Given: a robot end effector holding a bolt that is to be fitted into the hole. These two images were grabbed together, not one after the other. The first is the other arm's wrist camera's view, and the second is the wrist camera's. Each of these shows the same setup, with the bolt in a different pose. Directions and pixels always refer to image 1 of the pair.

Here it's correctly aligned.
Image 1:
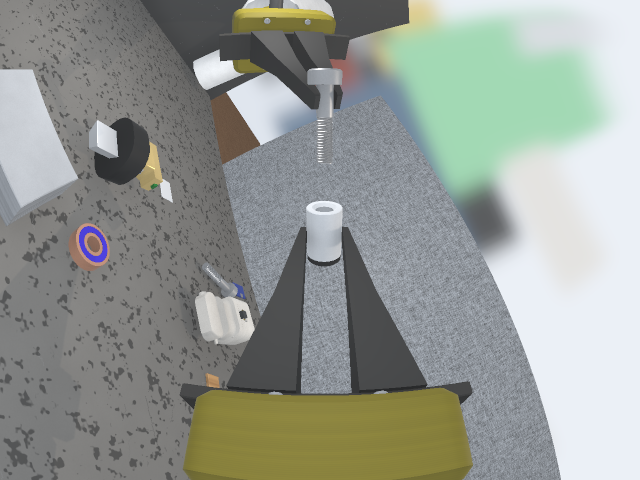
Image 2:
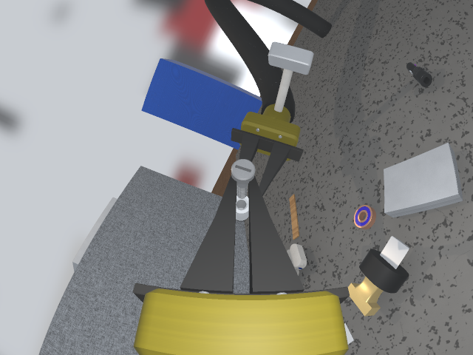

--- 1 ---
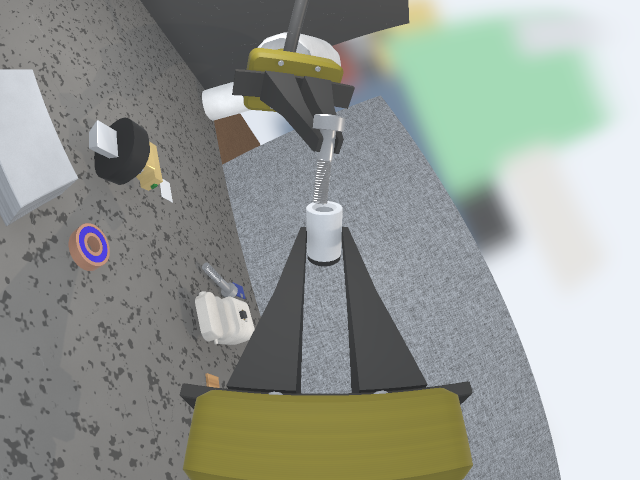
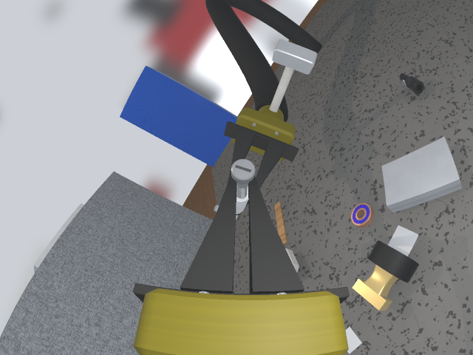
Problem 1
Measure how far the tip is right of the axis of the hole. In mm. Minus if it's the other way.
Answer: -2.9
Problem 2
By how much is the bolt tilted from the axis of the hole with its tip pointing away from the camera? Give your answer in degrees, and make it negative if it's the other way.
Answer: -9
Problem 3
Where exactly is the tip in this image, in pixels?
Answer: (319, 202)

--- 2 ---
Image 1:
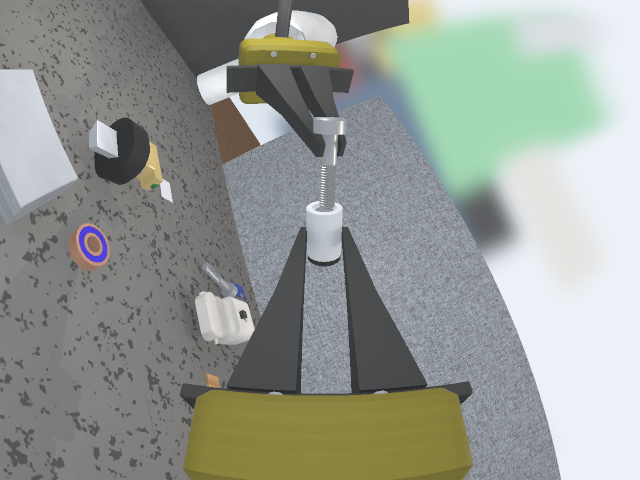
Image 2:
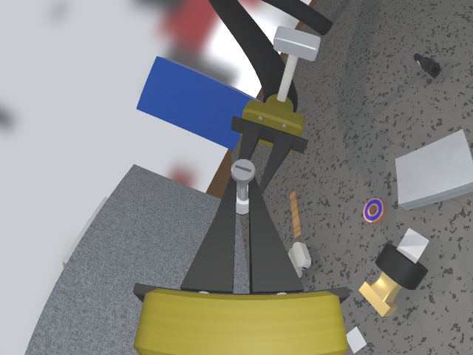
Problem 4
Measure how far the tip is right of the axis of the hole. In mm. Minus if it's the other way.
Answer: 1.6
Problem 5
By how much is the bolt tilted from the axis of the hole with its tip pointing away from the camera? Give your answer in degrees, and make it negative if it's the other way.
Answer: -2
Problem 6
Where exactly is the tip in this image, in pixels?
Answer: (327, 205)
